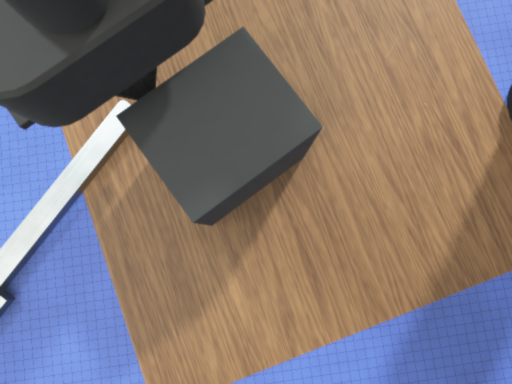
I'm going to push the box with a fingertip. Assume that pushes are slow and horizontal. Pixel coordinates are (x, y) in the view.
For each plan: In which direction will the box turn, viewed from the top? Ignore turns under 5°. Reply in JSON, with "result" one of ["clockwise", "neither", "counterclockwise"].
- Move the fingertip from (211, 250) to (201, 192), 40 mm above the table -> {"result": "clockwise"}
